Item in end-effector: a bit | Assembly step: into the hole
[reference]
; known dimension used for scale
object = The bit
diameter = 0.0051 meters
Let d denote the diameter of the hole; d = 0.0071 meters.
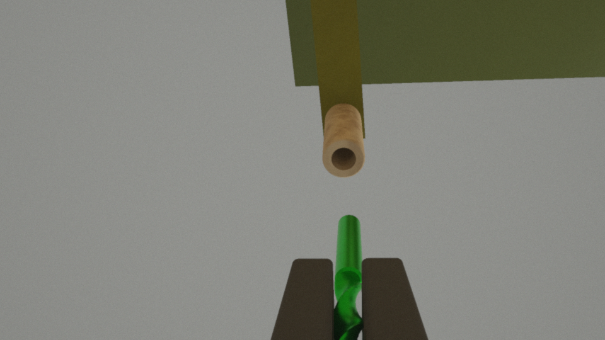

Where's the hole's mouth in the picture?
[343, 159]
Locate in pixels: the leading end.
[349, 224]
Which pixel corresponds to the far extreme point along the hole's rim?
[343, 170]
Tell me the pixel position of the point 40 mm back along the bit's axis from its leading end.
[348, 307]
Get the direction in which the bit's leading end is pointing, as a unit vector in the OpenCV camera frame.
[0.08, -0.24, 0.97]
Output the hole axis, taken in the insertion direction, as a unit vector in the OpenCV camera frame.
[0.06, -0.42, 0.91]
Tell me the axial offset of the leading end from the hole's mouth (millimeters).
37 mm
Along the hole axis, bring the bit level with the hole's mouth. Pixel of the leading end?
[347, 160]
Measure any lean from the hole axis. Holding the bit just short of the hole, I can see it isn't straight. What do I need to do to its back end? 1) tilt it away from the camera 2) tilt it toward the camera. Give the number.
1
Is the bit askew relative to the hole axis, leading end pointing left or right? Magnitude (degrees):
Right, 1°
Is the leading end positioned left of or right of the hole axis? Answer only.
Right
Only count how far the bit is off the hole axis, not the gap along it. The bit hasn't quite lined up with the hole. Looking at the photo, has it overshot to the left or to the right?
It has overshot to the right.
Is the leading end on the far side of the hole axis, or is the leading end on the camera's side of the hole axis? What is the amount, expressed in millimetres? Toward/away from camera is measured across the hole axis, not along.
Far side, 1 mm
